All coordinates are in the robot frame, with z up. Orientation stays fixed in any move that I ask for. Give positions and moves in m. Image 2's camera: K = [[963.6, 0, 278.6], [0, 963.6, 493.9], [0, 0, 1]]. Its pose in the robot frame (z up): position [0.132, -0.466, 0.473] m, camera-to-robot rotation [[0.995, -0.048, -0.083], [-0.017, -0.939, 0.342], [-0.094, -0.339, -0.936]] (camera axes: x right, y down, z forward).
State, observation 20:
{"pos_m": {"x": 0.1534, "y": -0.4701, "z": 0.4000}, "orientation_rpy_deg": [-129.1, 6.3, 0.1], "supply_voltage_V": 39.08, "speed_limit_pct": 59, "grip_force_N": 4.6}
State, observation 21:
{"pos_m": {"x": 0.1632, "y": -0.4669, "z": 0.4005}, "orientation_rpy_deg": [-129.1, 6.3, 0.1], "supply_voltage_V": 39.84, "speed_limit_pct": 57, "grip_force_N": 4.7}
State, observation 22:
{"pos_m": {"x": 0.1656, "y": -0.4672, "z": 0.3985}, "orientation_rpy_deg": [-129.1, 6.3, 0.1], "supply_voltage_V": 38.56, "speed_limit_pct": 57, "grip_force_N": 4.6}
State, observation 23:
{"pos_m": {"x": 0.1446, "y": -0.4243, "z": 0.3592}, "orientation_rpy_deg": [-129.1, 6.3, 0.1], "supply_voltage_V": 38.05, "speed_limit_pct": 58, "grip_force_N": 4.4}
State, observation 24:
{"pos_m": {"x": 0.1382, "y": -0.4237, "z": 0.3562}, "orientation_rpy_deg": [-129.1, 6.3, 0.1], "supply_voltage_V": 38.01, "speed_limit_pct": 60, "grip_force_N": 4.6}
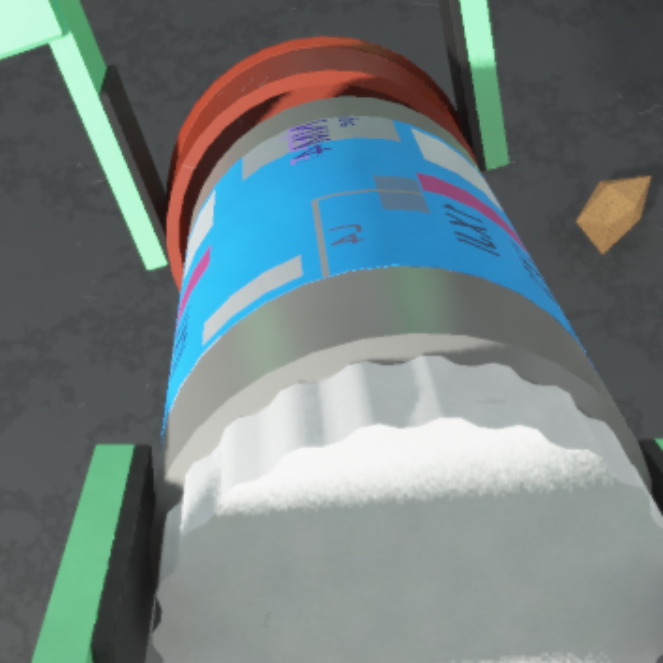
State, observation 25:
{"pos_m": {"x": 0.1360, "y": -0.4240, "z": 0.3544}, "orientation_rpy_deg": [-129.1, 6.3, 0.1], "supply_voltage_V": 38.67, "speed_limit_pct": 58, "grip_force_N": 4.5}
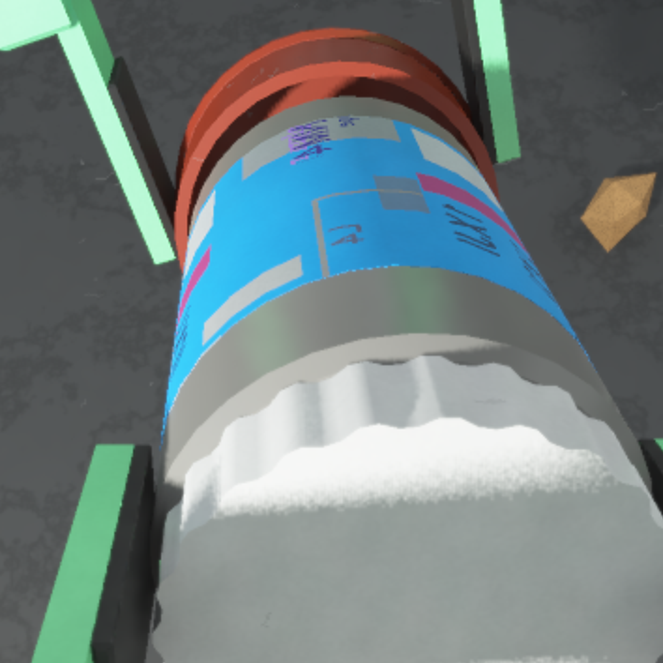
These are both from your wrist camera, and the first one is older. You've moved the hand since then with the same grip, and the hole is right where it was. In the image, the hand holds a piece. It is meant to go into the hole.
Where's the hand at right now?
{"x": 0.1360, "y": -0.4240, "z": 0.3544}
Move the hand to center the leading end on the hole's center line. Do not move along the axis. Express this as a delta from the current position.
{"x": 0.0000, "y": -0.0002, "z": -0.0003}
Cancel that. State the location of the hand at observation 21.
{"x": 0.1632, "y": -0.4669, "z": 0.4005}
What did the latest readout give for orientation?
[-129.1, 6.3, 0.1]
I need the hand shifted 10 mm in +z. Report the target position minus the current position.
{"x": 0.0000, "y": 0.0000, "z": 0.0100}
